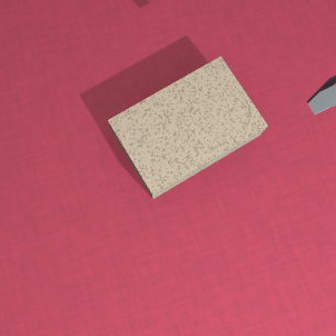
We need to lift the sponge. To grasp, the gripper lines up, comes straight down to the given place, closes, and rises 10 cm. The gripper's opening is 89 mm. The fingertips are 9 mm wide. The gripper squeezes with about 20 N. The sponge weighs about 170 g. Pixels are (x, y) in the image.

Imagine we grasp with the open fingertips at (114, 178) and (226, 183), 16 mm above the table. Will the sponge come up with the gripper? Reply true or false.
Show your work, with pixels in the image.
Way in: clear.
The fingers overlap it by 14 mm from their tips.
They meet a corner or a slope.
That's too steep for friction to hold.
Answer: false
